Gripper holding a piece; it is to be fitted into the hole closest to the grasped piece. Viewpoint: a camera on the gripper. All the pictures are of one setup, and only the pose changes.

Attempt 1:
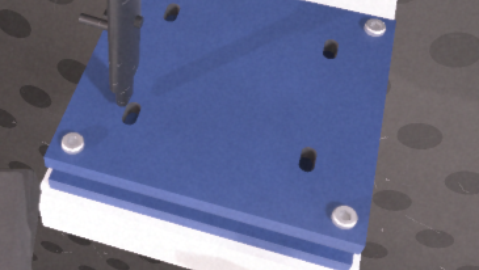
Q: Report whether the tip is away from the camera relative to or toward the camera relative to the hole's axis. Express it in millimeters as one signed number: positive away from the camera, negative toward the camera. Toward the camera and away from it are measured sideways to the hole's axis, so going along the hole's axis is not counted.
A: 3.2
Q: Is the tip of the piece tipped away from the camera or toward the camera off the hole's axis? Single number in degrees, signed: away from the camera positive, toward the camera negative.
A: 0
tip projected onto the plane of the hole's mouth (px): [124, 103]

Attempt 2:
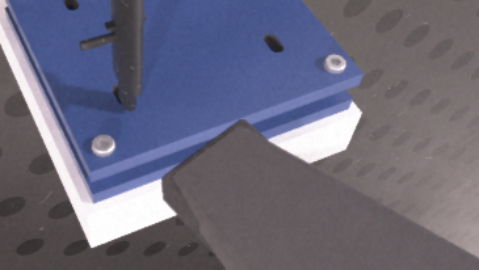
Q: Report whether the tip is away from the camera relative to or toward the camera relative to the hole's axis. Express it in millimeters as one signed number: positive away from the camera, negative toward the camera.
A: -3.8
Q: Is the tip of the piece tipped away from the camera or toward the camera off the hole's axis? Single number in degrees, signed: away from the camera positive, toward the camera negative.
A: 0
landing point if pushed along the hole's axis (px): [127, 105]

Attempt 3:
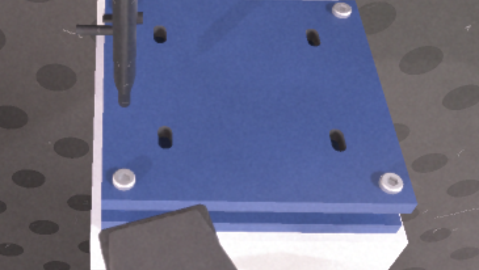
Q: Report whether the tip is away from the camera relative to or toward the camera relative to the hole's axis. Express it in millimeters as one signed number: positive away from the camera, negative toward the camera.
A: 5.4
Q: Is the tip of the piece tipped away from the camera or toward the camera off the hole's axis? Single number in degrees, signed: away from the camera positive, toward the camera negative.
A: 2
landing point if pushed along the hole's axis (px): [123, 117]
